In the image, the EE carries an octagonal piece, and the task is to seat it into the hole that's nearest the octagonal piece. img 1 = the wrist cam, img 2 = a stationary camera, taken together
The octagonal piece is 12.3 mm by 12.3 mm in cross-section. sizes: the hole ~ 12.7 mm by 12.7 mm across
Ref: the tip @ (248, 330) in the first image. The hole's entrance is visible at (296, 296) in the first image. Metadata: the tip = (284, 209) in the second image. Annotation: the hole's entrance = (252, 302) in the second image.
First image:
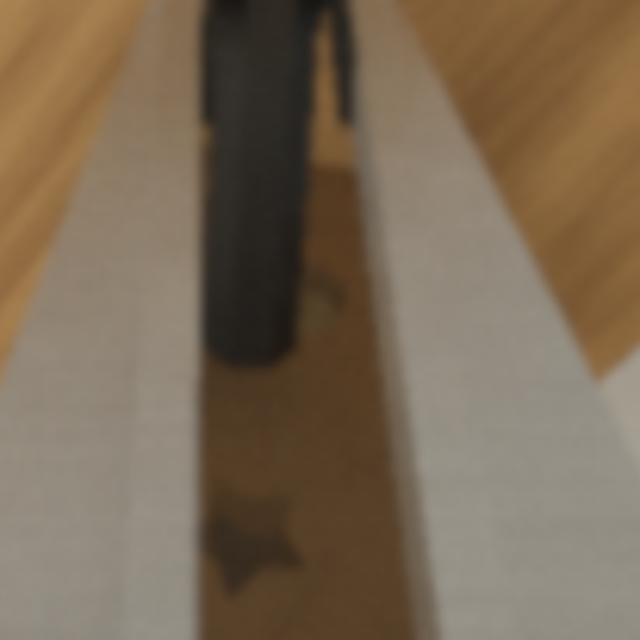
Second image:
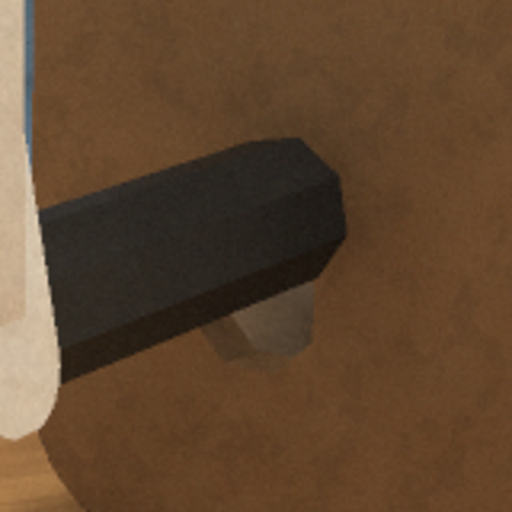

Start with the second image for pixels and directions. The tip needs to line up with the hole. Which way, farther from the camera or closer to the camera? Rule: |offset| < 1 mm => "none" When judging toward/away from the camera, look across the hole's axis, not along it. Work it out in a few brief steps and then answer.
The second image: tip at (284, 209), hole at (252, 302)
The first image: tip at (248, 330), hole at (296, 296)
Let g be the gap along the axis, d the offset away from the second image's camera, and s the offset downward in the second image
s ≈ -6.5 mm
In the second image it looks -5.7 mm out along the axis: 0.56 g + 0.83 d + 0.02 s = -5.7
In the first image it looks -6.0 mm across the axis (right is positive): 0.94 d - 0.35 s = -6.0
Solving: g = 3.1 mm, d = -8.8 mm
Final answer: farther

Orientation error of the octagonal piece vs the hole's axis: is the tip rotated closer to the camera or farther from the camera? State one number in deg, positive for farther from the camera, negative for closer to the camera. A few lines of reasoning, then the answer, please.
Tip at (284, 209)
30 mm back along its center line: (78, 285)
If it were straight, that would be at (90, 286)
The difference has a component of 10.8 px farther from the camera
At about 10.15 px/mm, that's 10.8 / 10.15 = 1.1 mm
Its tail end leans asin(1.1 / 30) = 2° that way, so its tip points closer to the camera
Final answer: -2
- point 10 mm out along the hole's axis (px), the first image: (298, 236)
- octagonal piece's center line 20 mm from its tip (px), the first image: (255, 203)
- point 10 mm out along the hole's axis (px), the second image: (193, 328)
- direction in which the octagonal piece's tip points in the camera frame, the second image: [0.58, -0.33, 0.74]
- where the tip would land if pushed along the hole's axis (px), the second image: (301, 202)
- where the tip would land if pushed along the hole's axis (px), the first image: (247, 349)

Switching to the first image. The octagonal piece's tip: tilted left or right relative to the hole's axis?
left

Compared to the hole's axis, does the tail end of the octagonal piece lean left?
no
